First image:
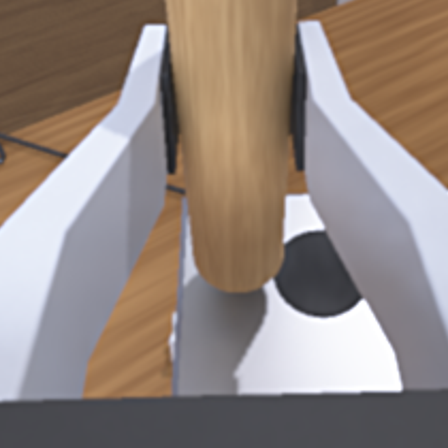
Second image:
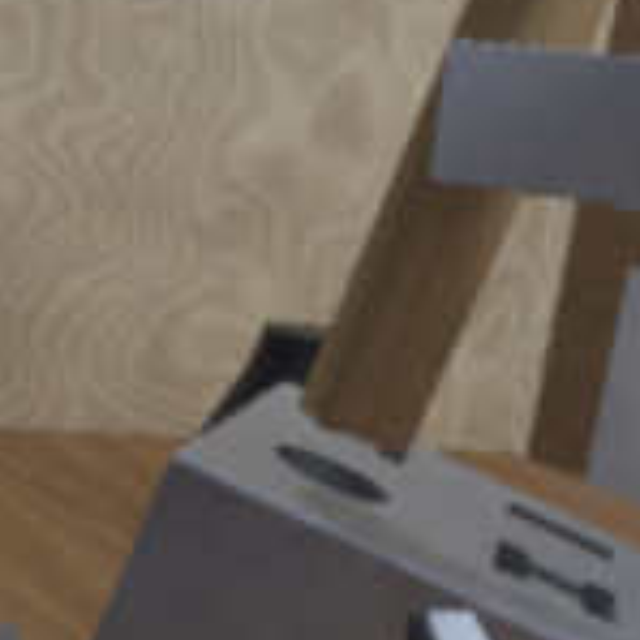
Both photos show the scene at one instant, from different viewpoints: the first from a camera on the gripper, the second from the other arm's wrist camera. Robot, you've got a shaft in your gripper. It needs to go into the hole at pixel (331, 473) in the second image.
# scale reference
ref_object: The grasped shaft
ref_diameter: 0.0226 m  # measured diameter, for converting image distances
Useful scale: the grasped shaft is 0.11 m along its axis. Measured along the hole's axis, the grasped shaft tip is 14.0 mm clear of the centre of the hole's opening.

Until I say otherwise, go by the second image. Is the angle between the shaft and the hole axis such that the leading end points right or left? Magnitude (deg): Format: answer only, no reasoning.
1.7° right
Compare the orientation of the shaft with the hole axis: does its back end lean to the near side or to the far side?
far side
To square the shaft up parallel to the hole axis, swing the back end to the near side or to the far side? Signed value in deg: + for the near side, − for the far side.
2.3
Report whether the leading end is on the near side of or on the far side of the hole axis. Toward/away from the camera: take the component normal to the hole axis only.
near side
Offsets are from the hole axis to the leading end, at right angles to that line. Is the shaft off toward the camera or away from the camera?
toward the camera
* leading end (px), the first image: (237, 251)
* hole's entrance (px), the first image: (321, 272)
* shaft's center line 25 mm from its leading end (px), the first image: (236, 191)
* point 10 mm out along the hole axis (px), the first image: (322, 252)
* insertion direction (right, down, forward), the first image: [0.06, 0.68, 0.73]
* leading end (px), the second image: (352, 427)
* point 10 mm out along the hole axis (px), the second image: (352, 428)
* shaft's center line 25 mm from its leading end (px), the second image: (408, 300)
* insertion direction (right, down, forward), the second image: [-0.38, 0.84, 0.38]
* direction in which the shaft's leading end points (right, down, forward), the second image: [-0.36, 0.87, 0.34]
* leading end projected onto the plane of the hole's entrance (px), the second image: (321, 495)
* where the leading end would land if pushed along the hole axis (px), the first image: (240, 278)
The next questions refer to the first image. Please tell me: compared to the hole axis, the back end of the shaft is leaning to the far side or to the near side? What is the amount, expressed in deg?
1.9° to the far side
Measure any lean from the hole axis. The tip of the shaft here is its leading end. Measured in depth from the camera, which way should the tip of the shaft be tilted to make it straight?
Away from the camera
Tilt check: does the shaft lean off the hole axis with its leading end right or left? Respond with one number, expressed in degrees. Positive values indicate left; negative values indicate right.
2.2
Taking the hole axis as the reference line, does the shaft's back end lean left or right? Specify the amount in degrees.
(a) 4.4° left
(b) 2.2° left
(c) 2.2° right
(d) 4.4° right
c
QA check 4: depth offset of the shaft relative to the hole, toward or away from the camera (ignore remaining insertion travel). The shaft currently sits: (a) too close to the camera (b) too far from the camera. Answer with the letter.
a
